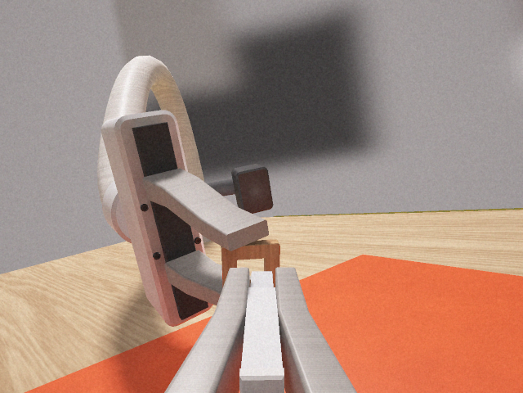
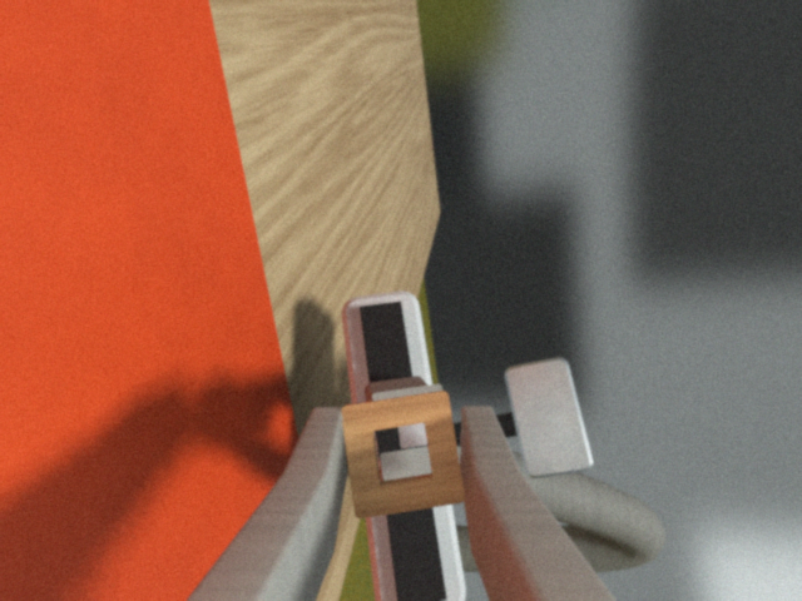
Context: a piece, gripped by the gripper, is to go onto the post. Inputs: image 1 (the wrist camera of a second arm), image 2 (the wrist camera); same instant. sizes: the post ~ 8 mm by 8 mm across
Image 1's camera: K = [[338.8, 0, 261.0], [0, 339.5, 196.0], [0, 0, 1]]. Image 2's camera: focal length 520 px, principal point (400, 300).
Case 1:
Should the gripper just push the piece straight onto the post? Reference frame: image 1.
No. Tilt the piece's tail end 8° to the right and 5° away from the viewer, pivoting on its leading end. Shift the piece 4 mm to the right and 2 mm toward the viewer. Then push it straight on.
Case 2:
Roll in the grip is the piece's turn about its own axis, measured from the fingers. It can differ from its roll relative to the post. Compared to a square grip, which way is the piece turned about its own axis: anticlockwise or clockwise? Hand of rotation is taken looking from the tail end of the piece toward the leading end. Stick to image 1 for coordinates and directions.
Anticlockwise
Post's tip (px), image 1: (262, 281)
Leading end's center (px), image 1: (251, 272)
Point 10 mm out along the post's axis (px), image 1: (262, 271)
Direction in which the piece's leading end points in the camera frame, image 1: [0.13, 0.24, -0.96]
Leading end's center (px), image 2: (402, 450)
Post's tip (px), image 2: (413, 430)
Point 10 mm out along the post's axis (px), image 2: (409, 430)
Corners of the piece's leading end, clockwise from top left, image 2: (343, 405), (446, 389), (463, 497), (357, 513)
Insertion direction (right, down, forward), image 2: [0.12, 0.26, 0.96]
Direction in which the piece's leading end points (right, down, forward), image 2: [0.02, 0.14, 0.99]
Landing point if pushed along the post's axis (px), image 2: (409, 449)
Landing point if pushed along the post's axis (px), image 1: (250, 286)
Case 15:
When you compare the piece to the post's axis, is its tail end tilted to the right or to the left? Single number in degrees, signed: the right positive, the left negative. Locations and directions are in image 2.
6
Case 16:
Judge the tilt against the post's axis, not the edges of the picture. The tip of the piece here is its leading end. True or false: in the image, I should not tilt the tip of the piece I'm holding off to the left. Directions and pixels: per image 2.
True
